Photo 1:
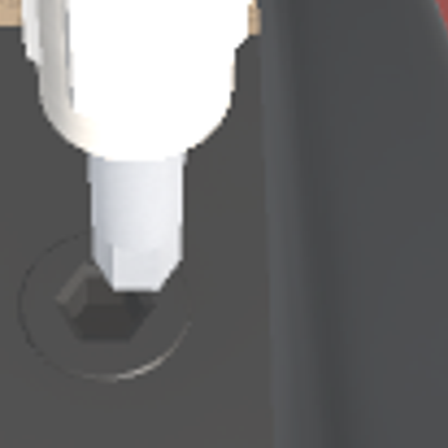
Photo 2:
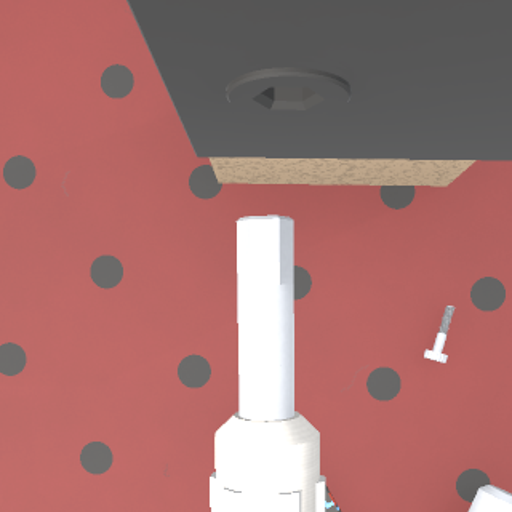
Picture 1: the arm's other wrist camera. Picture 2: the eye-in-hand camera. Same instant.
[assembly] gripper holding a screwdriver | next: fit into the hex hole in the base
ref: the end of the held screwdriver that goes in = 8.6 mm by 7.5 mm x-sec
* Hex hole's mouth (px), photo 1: [104, 302]
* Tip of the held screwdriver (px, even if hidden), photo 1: [137, 261]
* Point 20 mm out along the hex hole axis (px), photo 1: [107, 234]
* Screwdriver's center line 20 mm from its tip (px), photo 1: [136, 162]
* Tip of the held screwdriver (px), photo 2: [264, 217]
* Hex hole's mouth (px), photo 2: [288, 99]
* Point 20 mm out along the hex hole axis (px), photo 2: [284, 230]
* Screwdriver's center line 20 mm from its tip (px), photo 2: [266, 349]
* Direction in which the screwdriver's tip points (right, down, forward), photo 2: [-0.02, -0.99, -0.13]
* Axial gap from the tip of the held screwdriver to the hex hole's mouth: 18.4 mm
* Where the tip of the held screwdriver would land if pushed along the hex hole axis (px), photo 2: [268, 93]
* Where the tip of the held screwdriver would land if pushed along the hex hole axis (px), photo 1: [132, 322]
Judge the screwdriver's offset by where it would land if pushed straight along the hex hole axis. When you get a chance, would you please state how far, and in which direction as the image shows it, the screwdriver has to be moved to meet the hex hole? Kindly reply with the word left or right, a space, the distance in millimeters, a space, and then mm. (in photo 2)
right 3.1 mm
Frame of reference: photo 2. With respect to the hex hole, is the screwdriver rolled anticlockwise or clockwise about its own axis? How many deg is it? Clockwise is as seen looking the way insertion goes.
0°
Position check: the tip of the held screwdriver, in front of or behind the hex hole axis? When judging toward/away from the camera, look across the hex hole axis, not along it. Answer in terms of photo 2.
In front
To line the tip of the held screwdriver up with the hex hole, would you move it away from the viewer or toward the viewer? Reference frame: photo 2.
Away
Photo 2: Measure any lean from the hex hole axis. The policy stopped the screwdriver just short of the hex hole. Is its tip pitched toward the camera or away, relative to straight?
Its tip is pitched toward the camera.
